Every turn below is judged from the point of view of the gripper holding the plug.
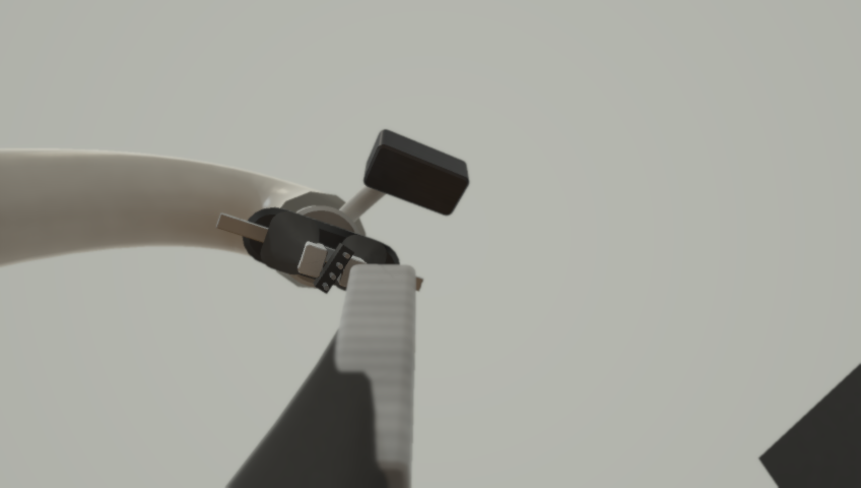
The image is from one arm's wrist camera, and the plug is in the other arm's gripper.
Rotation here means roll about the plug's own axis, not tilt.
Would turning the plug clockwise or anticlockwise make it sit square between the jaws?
Clockwise

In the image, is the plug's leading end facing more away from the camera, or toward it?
Toward
